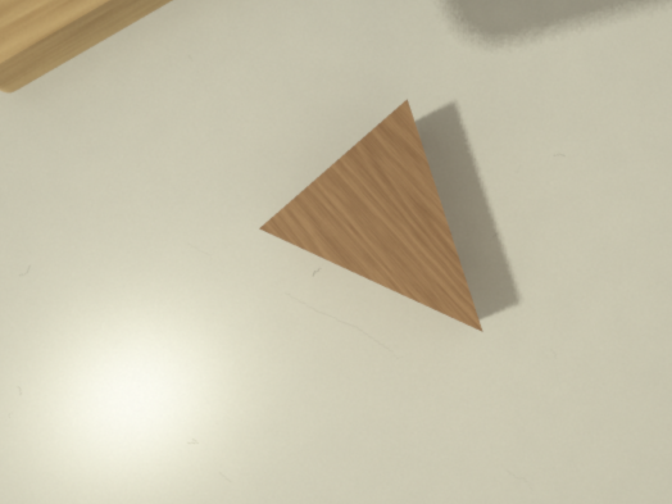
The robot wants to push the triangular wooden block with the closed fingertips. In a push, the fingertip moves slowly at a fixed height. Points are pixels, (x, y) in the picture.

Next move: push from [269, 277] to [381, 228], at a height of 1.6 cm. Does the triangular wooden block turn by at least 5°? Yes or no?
Yes
